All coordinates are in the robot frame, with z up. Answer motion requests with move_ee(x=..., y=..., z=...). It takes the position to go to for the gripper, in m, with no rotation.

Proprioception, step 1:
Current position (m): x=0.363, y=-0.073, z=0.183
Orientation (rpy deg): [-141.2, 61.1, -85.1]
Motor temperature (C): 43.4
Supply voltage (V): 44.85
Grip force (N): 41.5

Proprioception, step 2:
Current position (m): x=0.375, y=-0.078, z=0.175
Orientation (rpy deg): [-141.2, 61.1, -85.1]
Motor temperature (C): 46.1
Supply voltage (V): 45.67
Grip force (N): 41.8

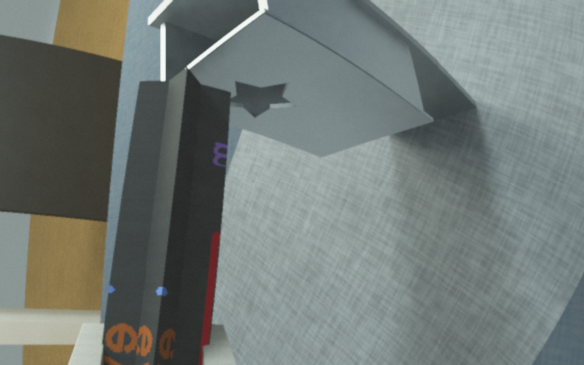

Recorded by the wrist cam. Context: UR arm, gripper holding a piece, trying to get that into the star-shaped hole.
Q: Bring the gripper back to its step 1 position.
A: move_ee(x=0.363, y=-0.073, z=0.183)
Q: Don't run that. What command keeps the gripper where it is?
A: move_ee(x=0.375, y=-0.078, z=0.175)
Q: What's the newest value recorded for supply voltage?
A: 45.67 V
